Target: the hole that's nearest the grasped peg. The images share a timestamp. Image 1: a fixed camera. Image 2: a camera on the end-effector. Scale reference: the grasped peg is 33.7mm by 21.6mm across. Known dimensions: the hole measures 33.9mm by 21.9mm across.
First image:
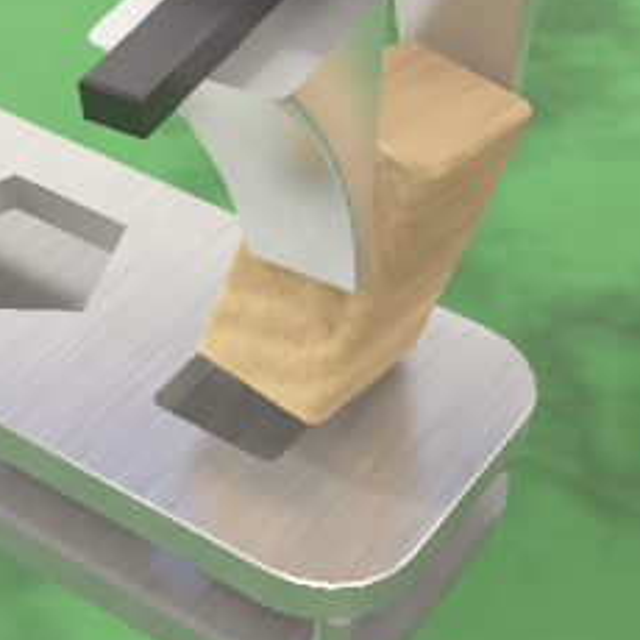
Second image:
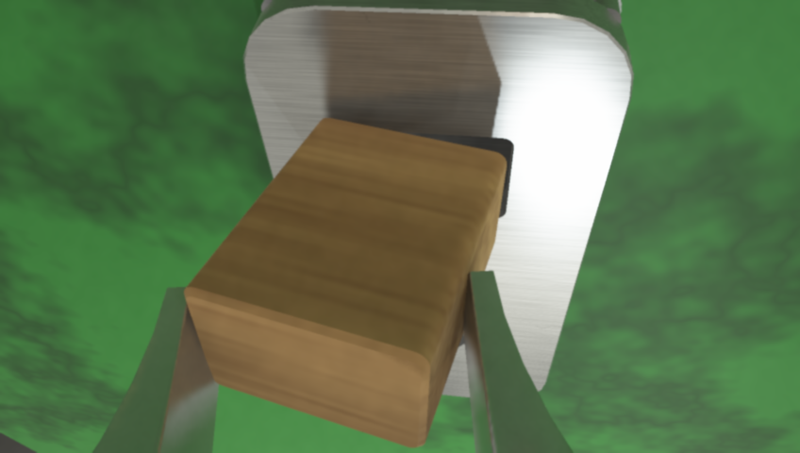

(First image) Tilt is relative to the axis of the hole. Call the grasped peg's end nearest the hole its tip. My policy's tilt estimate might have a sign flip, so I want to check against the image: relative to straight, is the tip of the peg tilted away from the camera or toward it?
The tip is tilted toward the camera.

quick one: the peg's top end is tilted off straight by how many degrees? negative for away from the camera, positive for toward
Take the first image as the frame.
-7°

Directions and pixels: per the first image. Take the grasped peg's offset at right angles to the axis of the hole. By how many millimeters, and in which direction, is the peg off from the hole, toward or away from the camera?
0.9 mm toward the camera

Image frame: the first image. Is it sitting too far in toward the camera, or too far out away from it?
Too far in toward the camera

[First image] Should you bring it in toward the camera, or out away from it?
Out away from it

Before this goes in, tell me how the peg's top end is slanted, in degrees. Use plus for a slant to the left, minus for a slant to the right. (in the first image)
-12°

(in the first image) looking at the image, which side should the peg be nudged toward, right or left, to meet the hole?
left

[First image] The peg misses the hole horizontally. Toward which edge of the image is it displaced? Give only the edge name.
right
